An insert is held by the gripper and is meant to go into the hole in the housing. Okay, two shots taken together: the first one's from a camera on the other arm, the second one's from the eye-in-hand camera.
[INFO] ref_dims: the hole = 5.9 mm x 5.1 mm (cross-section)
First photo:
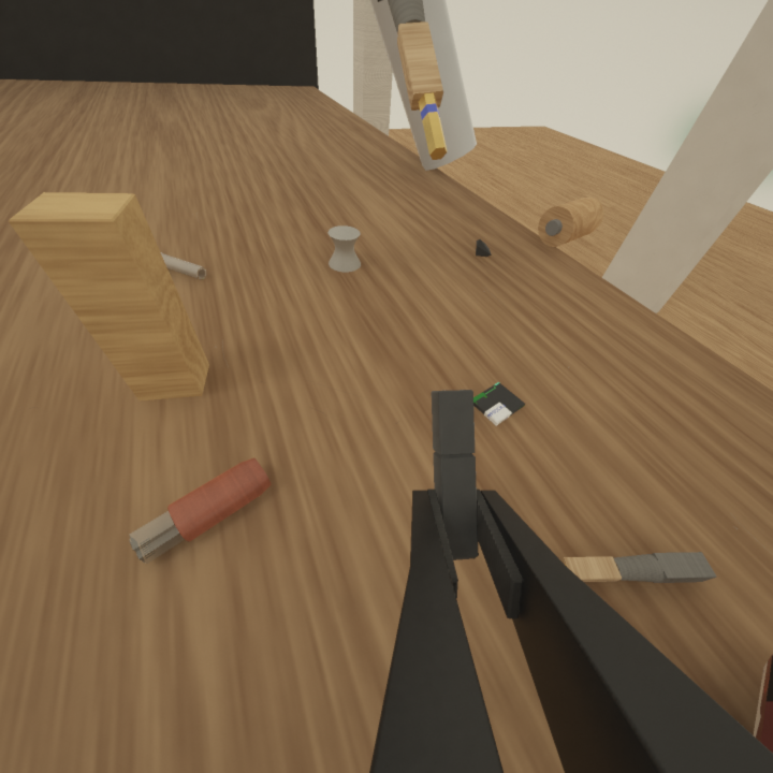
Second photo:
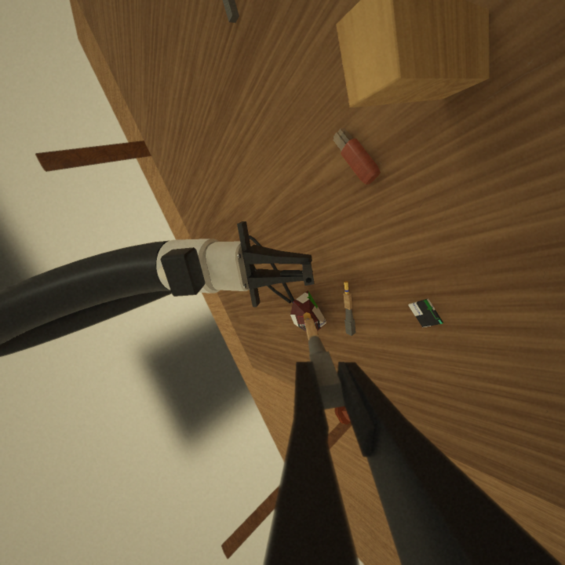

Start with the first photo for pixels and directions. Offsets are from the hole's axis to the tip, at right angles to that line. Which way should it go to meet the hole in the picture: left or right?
Right

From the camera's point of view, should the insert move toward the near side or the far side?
Toward the far side.

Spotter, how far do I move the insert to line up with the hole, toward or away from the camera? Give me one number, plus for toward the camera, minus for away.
-4.1 mm

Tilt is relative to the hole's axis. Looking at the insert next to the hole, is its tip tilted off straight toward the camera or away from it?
Its tip is tilted off toward the camera.

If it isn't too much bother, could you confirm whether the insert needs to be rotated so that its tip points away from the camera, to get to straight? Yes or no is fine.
Yes

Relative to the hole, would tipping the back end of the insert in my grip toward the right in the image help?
Yes
